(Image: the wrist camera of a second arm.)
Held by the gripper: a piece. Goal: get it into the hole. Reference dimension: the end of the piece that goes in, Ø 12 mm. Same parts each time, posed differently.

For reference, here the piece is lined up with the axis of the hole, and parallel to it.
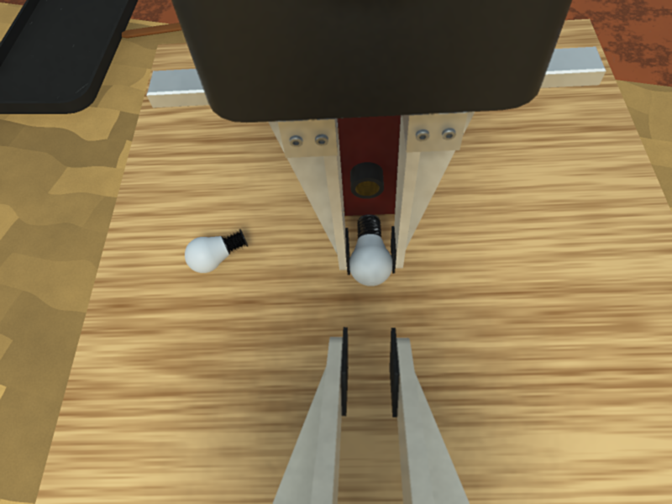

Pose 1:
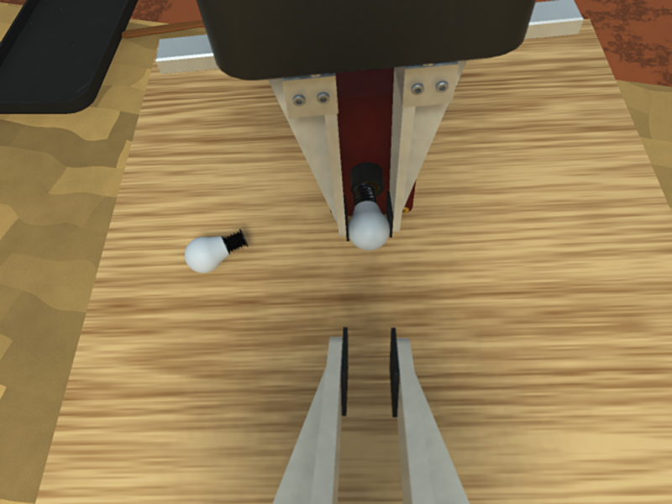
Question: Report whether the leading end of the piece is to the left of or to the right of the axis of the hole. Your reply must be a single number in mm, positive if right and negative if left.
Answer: -1.8

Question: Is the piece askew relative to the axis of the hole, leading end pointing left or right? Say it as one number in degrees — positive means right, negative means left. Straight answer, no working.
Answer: -3.5
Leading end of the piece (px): [363, 189]
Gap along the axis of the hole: 0.5 mm

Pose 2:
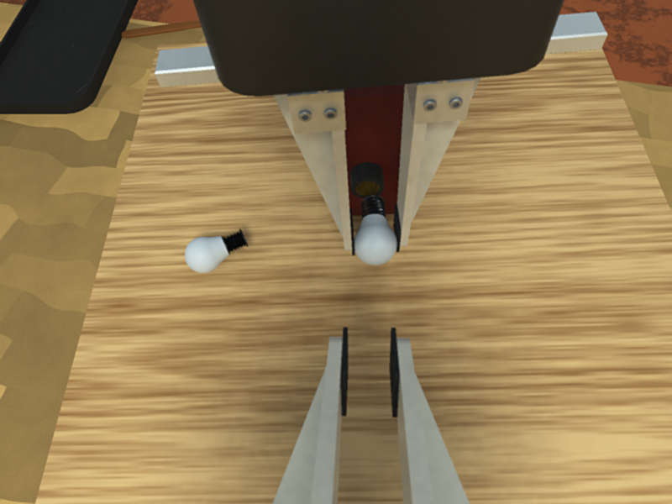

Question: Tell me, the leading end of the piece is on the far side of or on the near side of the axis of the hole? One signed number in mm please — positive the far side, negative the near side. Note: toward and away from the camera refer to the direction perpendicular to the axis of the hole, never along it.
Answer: -3.1

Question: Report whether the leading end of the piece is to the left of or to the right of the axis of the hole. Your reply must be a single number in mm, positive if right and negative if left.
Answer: 2.6

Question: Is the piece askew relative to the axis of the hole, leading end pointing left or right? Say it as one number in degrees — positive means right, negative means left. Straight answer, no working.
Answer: 0.0

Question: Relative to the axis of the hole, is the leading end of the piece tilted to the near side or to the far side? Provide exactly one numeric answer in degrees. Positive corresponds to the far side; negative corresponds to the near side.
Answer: 0.0
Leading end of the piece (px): [373, 201]
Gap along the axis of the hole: 10.7 mm

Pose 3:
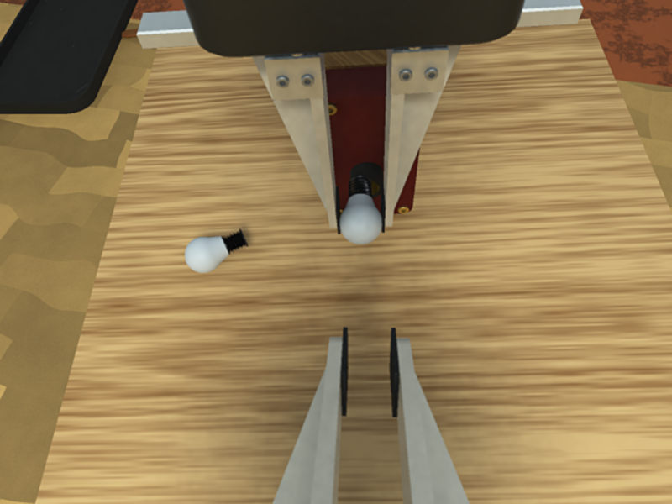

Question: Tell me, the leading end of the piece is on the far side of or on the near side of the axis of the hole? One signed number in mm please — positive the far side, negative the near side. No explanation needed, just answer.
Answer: -7.1

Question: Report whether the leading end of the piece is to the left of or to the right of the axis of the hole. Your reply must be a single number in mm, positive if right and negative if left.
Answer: -3.6

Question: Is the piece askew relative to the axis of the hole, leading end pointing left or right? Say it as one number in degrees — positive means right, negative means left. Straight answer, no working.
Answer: 0.9

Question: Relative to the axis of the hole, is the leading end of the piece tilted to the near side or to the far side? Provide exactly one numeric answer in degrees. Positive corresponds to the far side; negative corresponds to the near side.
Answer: 0.0
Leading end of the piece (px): [360, 182]
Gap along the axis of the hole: 1.2 mm

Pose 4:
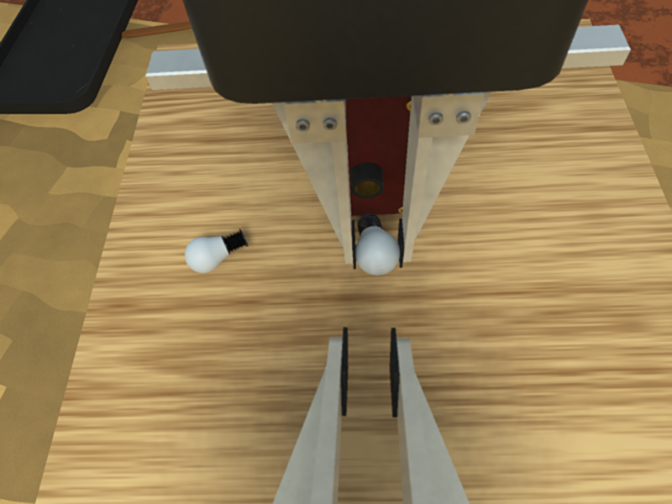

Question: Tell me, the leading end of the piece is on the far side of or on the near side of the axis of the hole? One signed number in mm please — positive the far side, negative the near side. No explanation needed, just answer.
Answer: 0.1

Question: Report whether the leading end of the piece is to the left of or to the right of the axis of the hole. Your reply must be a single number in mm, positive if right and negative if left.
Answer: -0.2

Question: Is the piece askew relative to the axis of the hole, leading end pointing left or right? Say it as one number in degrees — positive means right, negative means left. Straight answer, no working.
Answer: -7.9

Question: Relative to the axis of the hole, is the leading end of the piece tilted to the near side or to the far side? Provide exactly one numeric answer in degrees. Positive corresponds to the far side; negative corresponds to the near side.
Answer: 22.0
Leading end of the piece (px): [368, 223]
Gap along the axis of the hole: 21.6 mm

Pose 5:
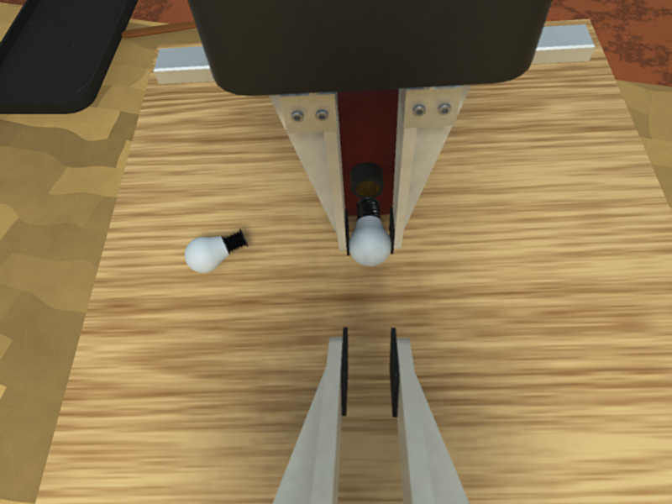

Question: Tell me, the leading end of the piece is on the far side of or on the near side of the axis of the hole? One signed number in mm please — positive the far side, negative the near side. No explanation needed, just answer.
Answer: 0.1

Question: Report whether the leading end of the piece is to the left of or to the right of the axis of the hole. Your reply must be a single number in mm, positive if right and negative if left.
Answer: 0.0

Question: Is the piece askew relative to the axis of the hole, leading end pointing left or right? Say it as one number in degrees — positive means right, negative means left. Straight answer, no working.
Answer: 0.0

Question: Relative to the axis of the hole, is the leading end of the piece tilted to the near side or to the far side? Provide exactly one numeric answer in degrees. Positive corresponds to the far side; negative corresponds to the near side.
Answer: -0.7
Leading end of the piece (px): [367, 203]
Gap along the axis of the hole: 9.3 mm

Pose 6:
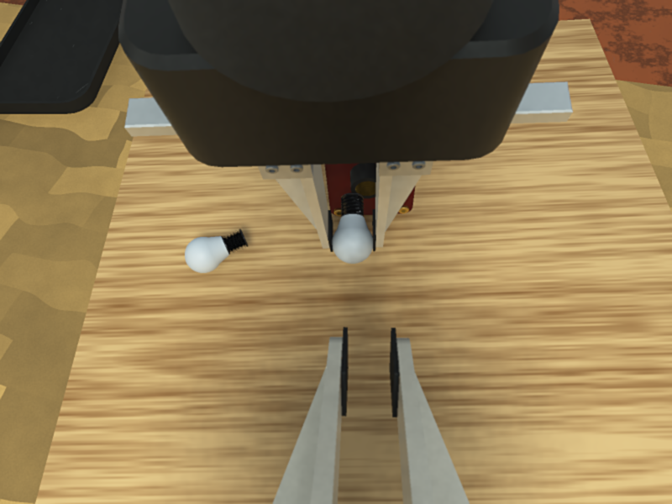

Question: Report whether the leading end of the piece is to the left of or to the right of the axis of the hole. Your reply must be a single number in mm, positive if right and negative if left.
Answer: -8.0

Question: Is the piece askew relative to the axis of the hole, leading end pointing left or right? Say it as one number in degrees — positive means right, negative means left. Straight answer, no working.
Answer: 1.0

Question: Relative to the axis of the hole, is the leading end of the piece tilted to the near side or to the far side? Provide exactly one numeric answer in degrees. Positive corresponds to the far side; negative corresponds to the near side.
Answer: -11.7
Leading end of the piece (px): [352, 197]
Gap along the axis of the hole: 5.4 mm

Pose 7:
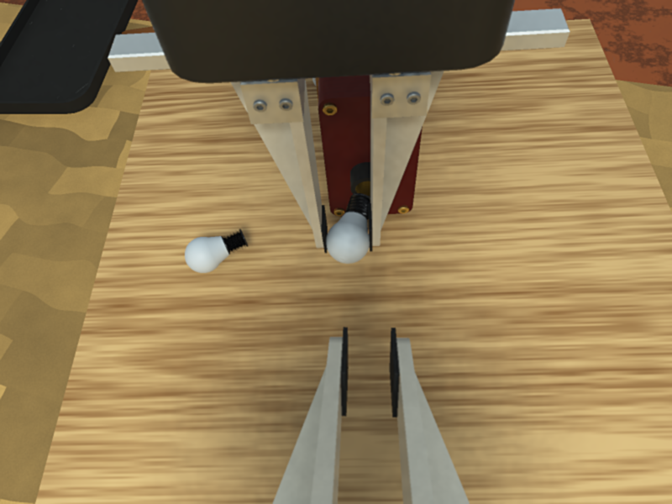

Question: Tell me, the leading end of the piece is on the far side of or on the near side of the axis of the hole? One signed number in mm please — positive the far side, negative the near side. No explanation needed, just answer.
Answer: -7.5

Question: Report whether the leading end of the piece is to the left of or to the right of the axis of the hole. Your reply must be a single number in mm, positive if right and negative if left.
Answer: -3.1

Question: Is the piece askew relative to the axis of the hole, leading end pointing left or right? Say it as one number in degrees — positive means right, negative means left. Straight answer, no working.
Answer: 16.9

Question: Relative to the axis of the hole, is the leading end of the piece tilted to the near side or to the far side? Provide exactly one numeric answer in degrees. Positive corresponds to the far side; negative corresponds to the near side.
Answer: 0.0
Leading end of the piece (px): [361, 200]
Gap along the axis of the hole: 12.8 mm
